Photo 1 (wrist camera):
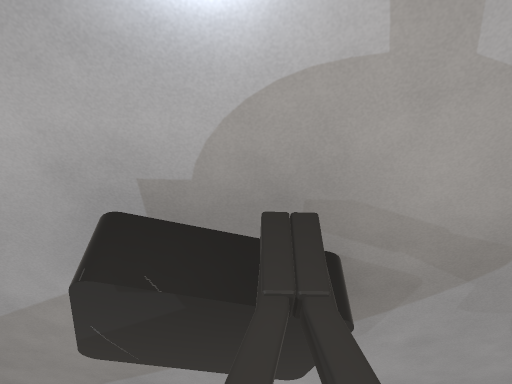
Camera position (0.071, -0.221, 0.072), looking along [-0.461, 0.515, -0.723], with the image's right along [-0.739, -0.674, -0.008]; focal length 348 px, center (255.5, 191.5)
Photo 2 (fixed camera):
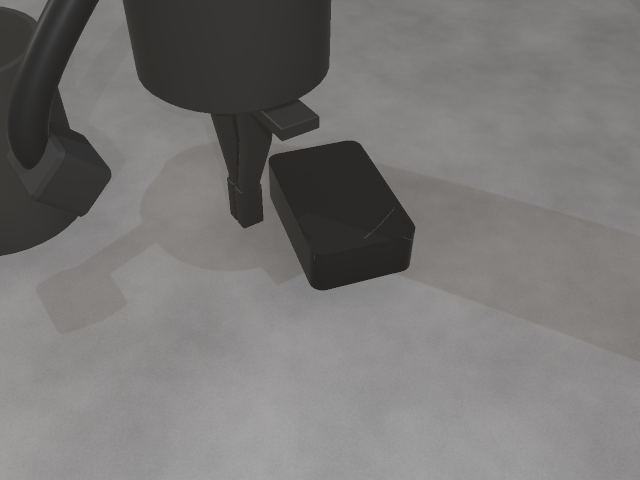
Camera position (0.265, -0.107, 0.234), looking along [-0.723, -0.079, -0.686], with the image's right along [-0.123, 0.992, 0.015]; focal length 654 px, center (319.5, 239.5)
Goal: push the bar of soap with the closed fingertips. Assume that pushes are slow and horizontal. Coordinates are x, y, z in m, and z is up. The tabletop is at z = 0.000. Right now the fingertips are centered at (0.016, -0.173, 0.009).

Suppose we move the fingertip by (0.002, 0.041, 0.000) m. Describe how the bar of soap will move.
It slides, and turns counterclockwise by about 20° (seen from above).

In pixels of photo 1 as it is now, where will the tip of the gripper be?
(195, 283)

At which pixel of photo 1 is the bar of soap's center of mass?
(211, 306)

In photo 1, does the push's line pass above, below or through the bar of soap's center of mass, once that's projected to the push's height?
Above it
